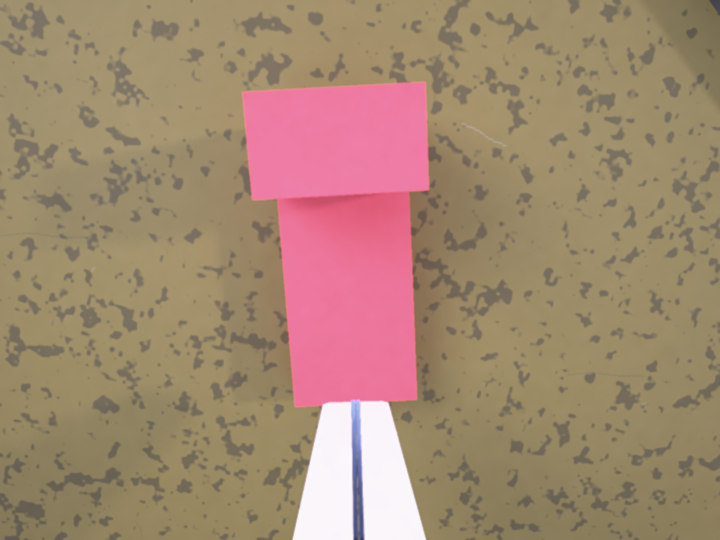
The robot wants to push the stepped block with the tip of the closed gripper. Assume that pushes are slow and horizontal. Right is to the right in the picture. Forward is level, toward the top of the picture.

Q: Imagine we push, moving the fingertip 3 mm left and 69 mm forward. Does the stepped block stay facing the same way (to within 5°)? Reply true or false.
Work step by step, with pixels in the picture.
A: The push goes from (355, 411) to (341, 136).
In the picture, it goes mostly up.
The center of mass is at (345, 225). Projected to the push's height, it's at (343, 236).
The push's line passes through the center of mass.
Pushing up, through the center of mass, slides it with almost no turn.
Answer: true

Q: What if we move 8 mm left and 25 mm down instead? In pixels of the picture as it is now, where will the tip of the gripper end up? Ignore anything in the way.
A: (329, 375)

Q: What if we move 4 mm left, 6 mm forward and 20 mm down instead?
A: (342, 361)

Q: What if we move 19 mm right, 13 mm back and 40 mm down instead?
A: (410, 393)

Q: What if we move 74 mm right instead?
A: (637, 409)

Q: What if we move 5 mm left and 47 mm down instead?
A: (338, 351)
